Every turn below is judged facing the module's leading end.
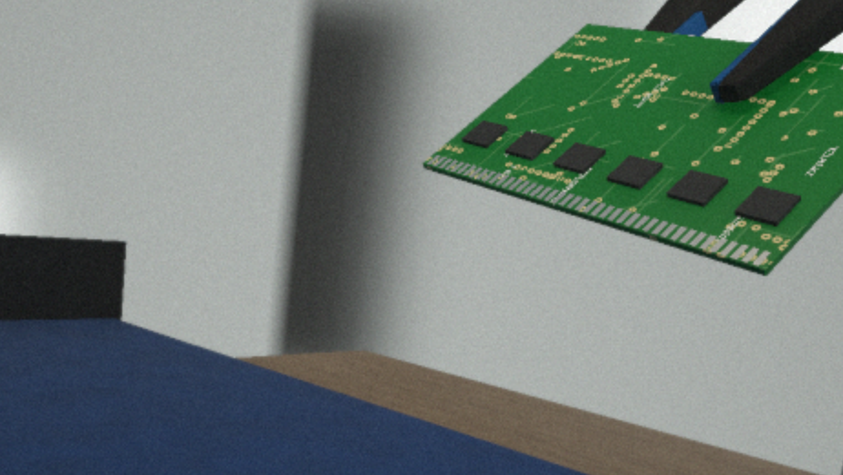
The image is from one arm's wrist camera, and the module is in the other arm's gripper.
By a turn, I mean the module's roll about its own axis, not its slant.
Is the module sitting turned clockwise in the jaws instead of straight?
Yes
